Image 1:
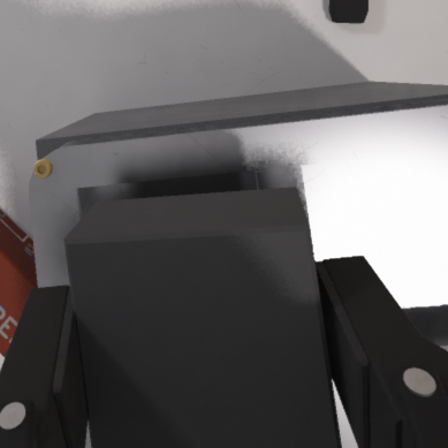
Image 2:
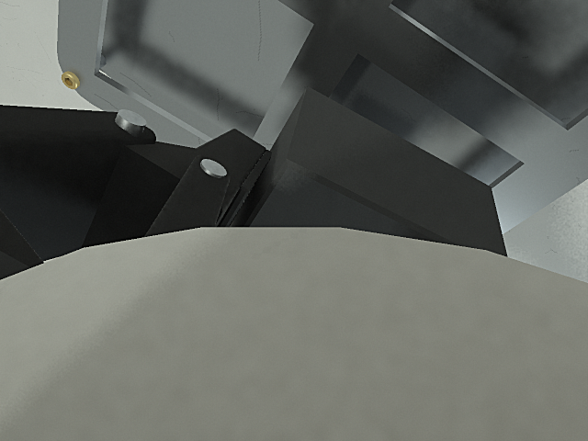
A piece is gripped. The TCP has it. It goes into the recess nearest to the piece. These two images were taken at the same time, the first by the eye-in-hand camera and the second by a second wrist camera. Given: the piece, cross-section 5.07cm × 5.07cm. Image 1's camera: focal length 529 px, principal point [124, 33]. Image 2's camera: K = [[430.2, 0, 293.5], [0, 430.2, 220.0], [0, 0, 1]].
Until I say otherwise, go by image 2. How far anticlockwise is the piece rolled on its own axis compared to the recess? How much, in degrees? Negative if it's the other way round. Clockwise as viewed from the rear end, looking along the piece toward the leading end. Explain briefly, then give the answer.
Across its leading end, its midline runs from [265, 163] to [420, 239]
Matched to the recess, that would run from [266, 162] to [420, 240]
So it's rolled about 0°
Answer: 0
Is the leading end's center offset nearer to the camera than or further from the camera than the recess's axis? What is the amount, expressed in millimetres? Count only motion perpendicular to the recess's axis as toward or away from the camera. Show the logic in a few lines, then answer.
Image 2: leading end at [346, 203], recess at [384, 173]
Image 1: leading end at [206, 293], recess at [176, 272]
Let g be the gap along the axis, d the offset away from image 2's camera, and s the offset to the right in image 2
s ≈ -7.9 mm
In image 2 it looks 9.9 mm out along the axis: 0.62 g + 0.78 d + 0.04 s = 9.9
In image 1 it looks 4.3 mm out along the axis: 0.34 g - 0.8 d + 0.5 s = 4.3
Solving: g = 19.2 mm, d = -2.2 mm
Answer: nearer, 2.2 mm
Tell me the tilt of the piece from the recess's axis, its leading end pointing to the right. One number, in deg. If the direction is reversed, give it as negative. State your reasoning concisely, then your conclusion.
Leading end at [346, 203]
10 mm back along its center line: [343, 229]
If it were straight, that would be at [338, 229]
The difference has a component of 5.0 px to the right
At about 3.93 px/mm, that's 5.0 / 3.93 = 1.3 mm
Its rear end leans asin(1.3 / 10) = 7° that way, so its leading end points to the left
Answer: -7
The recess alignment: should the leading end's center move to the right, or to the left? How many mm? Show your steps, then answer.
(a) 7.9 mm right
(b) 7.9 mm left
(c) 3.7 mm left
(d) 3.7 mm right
Leading end at [346, 203], recess at [384, 173]
Gap along the axis ≈ 19.1 mm
Pushed straight in, it lands at [359, 161]
Its miss has a component of 26.5 px to the left
Scale that way ≈ 3.35 px/mm
Offset = 26.5 / 3.35 = 7.9 mm
Answer: a
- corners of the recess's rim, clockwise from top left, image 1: [76, 188], [255, 170], [282, 361], [97, 373]
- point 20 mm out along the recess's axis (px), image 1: [174, 301]
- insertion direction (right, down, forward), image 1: [0.11, 0.07, 0.99]
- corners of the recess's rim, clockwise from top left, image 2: [358, 53], [524, 163], [402, 257], [273, 181]
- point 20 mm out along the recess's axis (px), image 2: [373, 218]
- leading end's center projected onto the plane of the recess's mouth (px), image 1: [203, 266]
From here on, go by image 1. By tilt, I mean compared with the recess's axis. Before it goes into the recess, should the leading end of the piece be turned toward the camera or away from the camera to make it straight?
away
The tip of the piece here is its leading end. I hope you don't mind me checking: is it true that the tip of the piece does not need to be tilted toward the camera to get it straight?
Yes
